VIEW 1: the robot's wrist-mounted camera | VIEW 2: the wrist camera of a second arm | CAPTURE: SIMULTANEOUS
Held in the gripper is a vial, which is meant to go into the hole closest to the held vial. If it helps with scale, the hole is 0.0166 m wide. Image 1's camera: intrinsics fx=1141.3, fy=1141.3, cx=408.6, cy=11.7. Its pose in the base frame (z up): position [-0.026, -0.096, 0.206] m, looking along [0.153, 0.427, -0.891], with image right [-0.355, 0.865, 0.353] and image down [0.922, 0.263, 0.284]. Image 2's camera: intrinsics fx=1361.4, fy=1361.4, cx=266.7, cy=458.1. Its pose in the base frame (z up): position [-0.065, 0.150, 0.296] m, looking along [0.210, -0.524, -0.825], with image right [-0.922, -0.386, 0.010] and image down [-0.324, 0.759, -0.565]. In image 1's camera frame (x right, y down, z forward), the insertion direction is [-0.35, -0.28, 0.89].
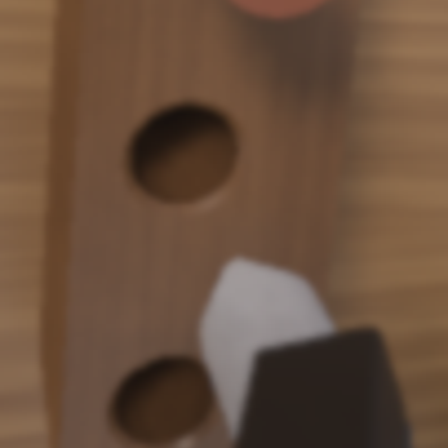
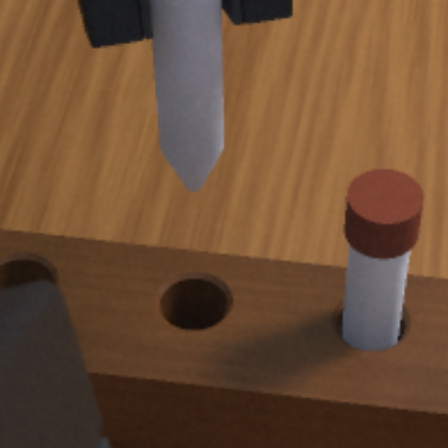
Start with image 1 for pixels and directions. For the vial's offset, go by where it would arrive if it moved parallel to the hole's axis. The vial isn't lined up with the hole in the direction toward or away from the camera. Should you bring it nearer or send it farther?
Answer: Farther

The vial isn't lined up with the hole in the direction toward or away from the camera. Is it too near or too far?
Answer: Too near

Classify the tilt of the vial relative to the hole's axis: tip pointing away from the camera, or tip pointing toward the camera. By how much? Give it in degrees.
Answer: 0.0 degrees
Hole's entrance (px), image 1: (186, 158)
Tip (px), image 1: (237, 272)
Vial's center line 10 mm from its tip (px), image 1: (256, 315)
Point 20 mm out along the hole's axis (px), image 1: (212, 217)
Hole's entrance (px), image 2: (193, 300)
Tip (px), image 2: (193, 186)
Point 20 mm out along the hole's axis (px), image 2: (190, 243)
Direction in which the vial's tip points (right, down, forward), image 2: [-0.01, 0.56, 0.83]
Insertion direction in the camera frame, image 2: [-0.01, 0.56, 0.83]
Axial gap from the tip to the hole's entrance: 37.7 mm
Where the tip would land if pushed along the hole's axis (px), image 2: (199, 299)
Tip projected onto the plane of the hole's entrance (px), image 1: (182, 151)
